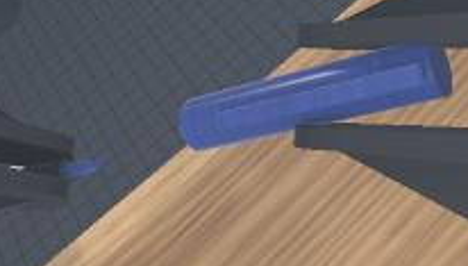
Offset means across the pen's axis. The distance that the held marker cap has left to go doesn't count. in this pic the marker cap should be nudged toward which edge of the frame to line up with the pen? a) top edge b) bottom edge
b

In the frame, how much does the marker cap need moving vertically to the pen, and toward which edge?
3.4 mm, toward the bottom edge

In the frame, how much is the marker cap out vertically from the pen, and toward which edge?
3.4 mm, toward the top edge
